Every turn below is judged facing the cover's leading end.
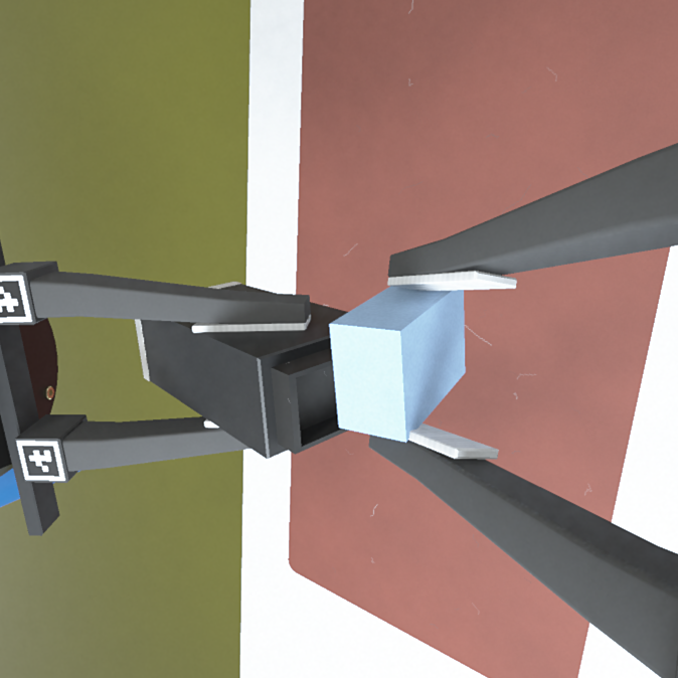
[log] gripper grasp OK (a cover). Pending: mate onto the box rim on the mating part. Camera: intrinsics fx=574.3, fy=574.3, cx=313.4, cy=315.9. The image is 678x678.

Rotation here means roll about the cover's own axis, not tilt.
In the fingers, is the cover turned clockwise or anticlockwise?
Clockwise
